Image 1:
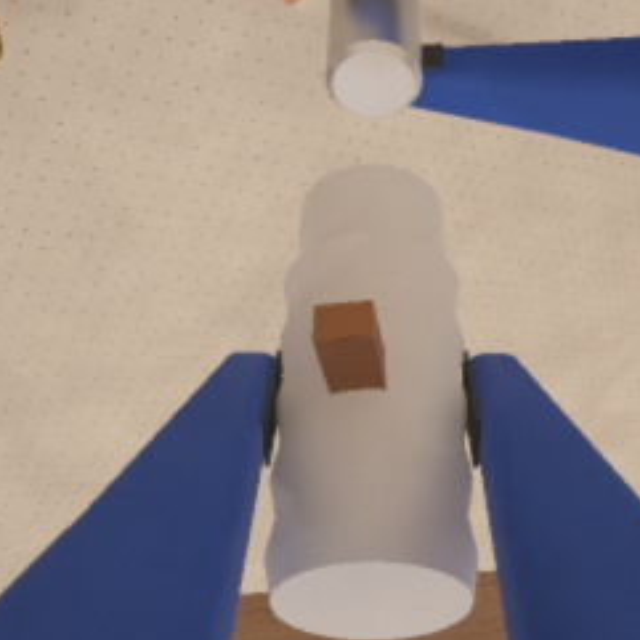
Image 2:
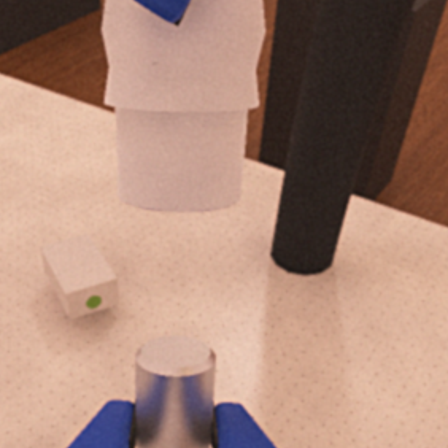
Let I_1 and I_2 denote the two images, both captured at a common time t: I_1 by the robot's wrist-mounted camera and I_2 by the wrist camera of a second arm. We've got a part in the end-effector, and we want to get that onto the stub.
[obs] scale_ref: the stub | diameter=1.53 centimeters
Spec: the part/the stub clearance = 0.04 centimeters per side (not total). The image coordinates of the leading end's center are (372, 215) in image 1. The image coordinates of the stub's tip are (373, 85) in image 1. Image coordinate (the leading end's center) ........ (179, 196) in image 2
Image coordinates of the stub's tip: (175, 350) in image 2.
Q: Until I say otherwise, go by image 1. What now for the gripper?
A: It's lined up and straight, so guide it straight on.
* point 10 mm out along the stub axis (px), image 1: (373, 128)
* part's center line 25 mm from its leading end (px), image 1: (372, 360)
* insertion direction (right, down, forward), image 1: [0.00, -0.79, 0.61]
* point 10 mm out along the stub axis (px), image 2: (177, 300)
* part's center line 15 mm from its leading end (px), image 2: (181, 95)
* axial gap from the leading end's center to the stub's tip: 28.2 mm
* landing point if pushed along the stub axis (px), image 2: (175, 350)
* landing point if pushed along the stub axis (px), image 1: (373, 85)
